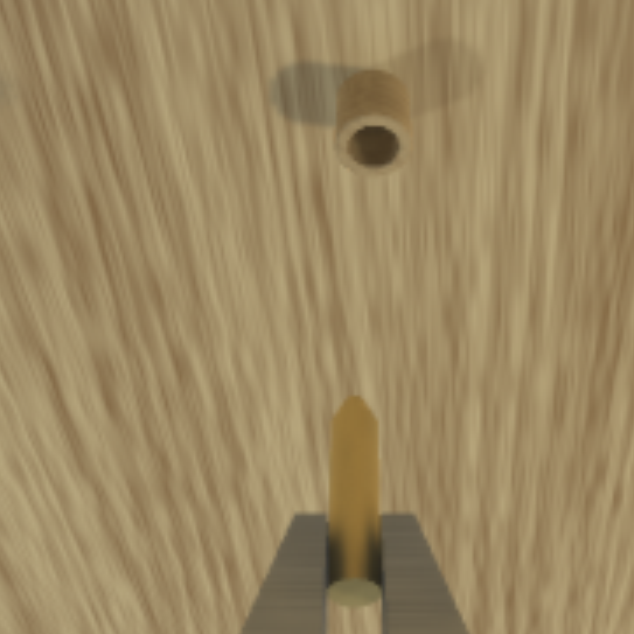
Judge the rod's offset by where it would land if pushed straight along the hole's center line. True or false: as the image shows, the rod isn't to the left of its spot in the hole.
False
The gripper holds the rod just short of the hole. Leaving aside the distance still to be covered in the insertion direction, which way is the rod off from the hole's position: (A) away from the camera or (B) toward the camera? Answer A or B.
A
